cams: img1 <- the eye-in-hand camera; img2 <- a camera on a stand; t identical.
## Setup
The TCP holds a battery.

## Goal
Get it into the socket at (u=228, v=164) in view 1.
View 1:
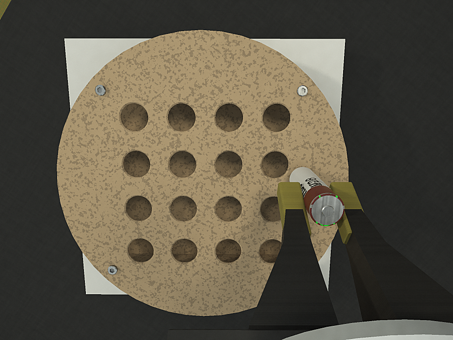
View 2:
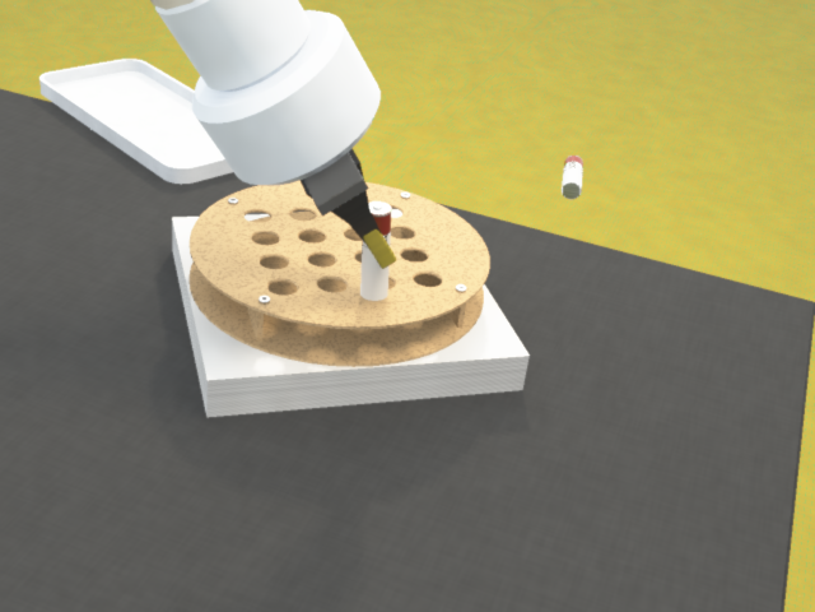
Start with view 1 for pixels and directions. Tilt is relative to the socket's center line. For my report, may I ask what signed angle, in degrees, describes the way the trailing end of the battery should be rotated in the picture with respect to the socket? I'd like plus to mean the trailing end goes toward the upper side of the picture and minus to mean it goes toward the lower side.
+2.9°

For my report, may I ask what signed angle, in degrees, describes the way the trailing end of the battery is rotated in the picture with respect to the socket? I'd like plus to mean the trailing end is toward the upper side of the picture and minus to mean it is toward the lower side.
-2.9°

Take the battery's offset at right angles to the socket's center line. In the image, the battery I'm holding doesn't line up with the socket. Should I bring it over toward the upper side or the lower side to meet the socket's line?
upper

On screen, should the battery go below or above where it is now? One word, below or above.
above
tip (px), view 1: (302, 179)
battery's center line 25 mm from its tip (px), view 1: (312, 192)
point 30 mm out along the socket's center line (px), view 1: (228, 175)
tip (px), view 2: (374, 294)
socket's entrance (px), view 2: (368, 256)
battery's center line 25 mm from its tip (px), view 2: (375, 252)
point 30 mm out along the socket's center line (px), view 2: (373, 208)
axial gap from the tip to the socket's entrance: 1.7 mm
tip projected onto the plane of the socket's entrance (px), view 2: (373, 297)
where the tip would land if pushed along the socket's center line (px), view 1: (301, 178)

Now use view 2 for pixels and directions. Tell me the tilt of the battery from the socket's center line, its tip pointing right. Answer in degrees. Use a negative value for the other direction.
3.1
